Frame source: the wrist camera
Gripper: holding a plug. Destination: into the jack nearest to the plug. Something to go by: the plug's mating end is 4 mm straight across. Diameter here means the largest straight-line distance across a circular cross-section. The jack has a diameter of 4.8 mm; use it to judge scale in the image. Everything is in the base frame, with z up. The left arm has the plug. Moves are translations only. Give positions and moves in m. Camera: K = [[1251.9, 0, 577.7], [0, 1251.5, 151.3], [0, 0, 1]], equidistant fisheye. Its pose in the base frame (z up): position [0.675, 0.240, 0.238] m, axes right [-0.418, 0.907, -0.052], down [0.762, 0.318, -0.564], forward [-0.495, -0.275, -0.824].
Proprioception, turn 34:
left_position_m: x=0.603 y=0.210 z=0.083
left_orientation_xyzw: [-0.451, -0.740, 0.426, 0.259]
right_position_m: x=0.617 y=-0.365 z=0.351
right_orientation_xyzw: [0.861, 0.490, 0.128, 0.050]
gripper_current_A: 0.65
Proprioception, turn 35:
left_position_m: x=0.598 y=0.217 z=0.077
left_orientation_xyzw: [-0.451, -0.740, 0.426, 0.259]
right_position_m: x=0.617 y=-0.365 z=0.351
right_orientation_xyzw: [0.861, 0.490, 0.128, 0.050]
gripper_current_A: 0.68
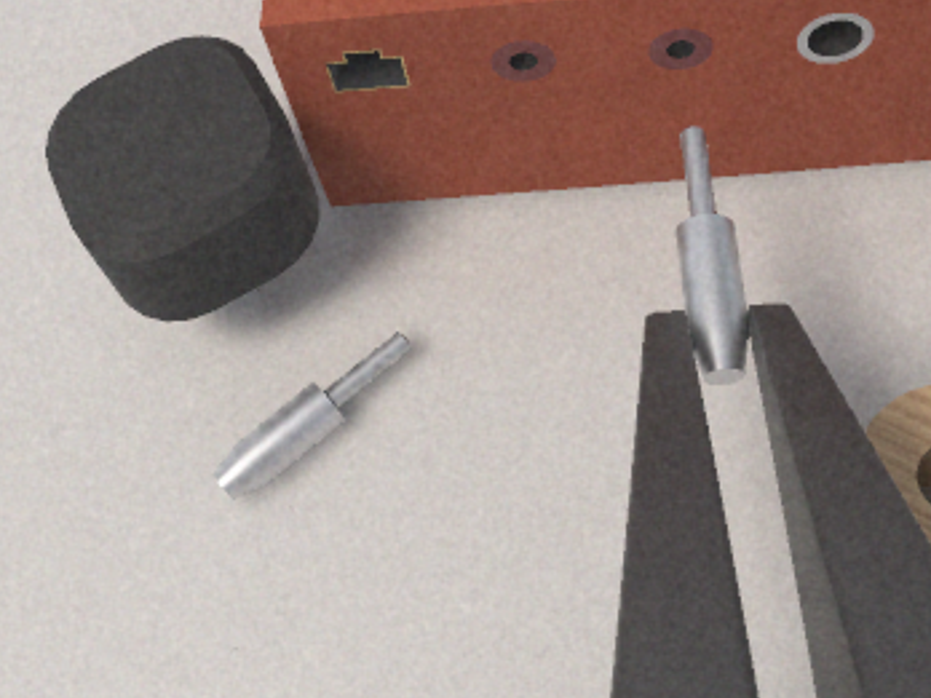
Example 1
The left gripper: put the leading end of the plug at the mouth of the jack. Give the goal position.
x=0.583 y=0.209 z=0.077
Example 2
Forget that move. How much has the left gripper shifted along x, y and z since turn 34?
x=-0.005 y=0.007 z=-0.006
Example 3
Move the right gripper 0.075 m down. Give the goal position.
x=0.617 y=-0.365 z=0.276
